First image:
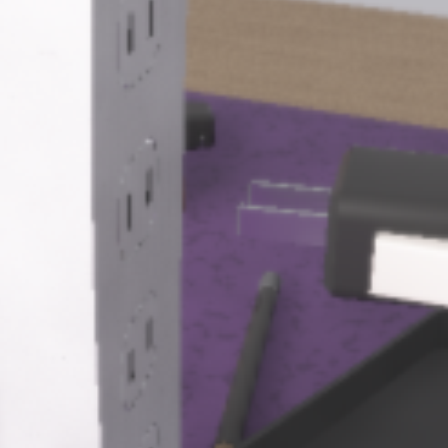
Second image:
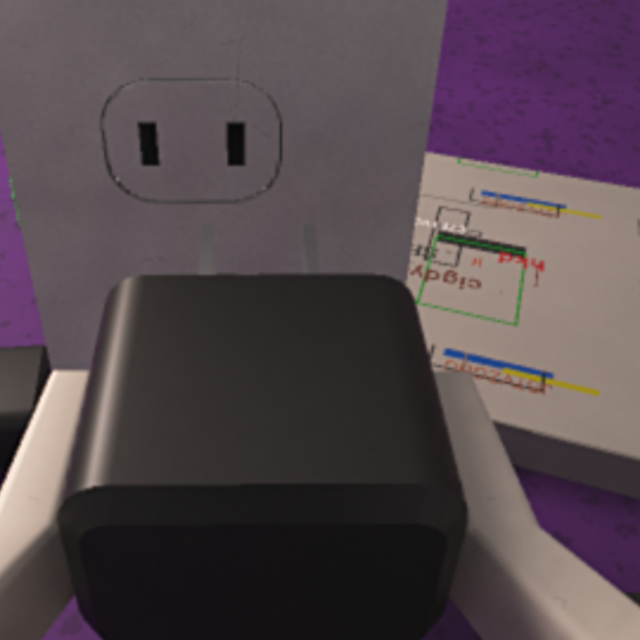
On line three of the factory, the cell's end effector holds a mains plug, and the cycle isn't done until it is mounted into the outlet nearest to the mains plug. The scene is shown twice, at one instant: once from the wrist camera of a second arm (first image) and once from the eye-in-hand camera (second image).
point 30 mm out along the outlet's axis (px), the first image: [289, 217]
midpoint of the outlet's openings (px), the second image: [192, 144]
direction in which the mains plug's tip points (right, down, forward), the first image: [-0.99, -0.09, 0.12]
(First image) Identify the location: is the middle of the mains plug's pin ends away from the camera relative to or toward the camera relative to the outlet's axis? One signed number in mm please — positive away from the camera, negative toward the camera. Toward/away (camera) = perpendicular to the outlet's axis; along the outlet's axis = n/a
10.2
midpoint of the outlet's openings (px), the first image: [139, 199]
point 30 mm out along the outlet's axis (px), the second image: [175, 275]
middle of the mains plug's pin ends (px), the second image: [258, 242]
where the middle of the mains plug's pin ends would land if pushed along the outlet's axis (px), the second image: [258, 164]
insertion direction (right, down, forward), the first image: [-0.99, -0.10, 0.12]
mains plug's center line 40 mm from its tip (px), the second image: [261, 512]
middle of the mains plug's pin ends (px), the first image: [243, 207]
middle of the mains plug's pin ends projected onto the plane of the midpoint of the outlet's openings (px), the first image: [152, 196]
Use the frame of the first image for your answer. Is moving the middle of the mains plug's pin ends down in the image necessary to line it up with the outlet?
yes
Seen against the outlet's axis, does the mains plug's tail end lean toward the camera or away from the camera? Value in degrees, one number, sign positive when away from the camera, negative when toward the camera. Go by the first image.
0
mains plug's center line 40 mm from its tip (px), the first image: [440, 228]
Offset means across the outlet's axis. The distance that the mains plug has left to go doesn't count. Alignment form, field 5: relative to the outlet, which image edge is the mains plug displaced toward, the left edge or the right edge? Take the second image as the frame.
Right edge
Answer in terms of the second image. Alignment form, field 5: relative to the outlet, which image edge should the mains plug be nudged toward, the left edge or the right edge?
Left edge
